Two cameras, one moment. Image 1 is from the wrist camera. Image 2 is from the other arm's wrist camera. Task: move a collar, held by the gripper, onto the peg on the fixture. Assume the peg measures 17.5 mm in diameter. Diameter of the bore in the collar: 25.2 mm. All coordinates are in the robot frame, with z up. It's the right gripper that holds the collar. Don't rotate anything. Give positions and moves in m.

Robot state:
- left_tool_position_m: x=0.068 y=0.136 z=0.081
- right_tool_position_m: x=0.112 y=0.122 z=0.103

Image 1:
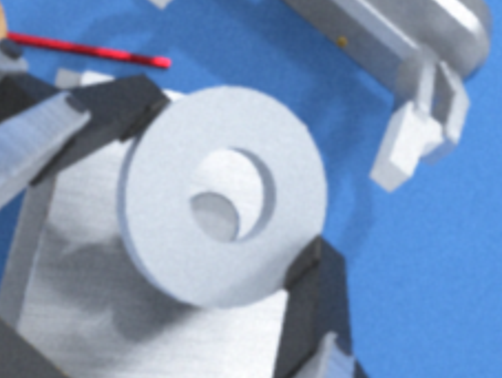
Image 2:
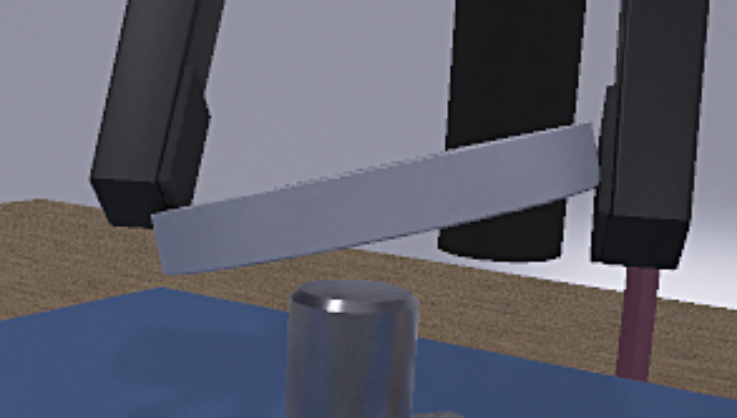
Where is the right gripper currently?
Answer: x=0.112 y=0.122 z=0.103
